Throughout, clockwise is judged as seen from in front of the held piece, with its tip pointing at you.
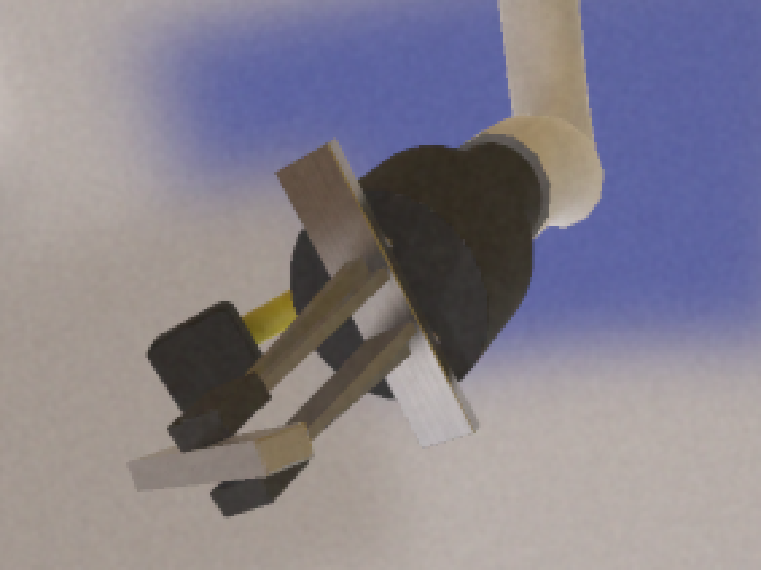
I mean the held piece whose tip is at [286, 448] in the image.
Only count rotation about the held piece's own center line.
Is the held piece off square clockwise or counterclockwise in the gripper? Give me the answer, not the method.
Clockwise
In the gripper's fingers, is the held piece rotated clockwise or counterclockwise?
Clockwise
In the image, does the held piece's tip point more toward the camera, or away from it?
Toward
